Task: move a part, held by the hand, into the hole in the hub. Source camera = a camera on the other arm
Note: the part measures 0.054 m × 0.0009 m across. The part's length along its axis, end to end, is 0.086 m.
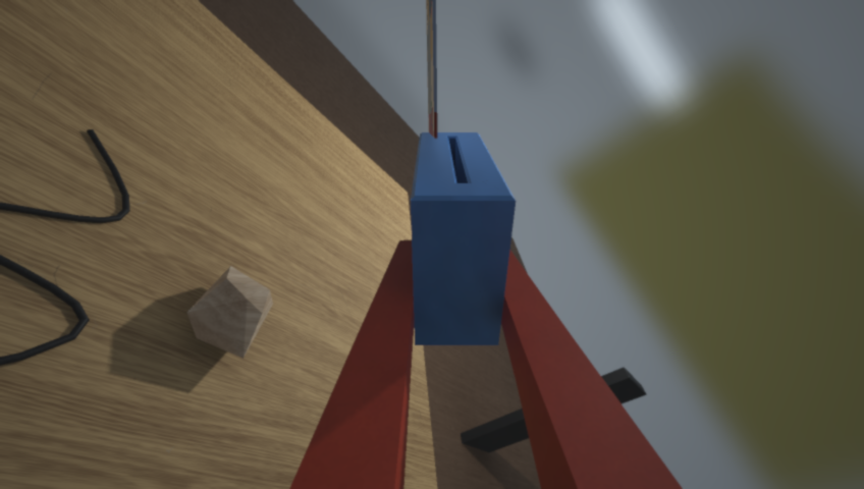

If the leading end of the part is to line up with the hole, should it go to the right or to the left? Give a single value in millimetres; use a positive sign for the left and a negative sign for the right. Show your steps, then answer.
Tip at (432, 135), hole at (456, 154)
Gap along the axis ≈ 4.5 mm
Pushed straight in, it lands at (432, 148)
Its miss has a component of 24.4 px to the left
Scale that way ≈ 2.96 px/mm
Offset = 24.4 / 2.96 = 8.2 mm
=> -8.2
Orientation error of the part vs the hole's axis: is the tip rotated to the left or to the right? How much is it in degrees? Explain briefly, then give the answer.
Tip at (432, 135)
30 mm back along its center line: (430, 35)
If it were straight, that would be at (432, 33)
The difference has a component of 2.2 px to the left
At about 3.24 px/mm, that's 2.2 / 3.24 = 0.7 mm
Its rear end leans asin(0.7 / 30) = 1° that way, so its tip points to the right
=> 1° right
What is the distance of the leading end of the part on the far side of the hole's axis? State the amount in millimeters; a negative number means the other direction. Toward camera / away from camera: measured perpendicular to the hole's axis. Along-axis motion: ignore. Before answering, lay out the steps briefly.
Tip at (432, 135), hole at (456, 154)
Gap along the axis ≈ 4.5 mm
Pushed straight in, it lands at (432, 148)
Its miss has a component of 6.0 px further from the camera
Scale that way ≈ 0.74 px/mm
Offset = 6.0 / 0.74 = 8.1 mm
=> 8.1
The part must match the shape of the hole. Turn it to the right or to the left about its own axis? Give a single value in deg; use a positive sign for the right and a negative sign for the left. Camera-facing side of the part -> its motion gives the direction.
-2
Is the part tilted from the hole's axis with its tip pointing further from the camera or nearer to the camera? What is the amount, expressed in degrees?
9° nearer
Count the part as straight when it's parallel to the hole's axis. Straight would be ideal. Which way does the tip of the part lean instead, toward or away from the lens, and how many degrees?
Toward the lens, 9°
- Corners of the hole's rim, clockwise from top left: (448, 136), (455, 136), (468, 182), (457, 182)
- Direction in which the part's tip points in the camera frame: [0.02, 0.94, 0.33]
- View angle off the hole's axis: 75°
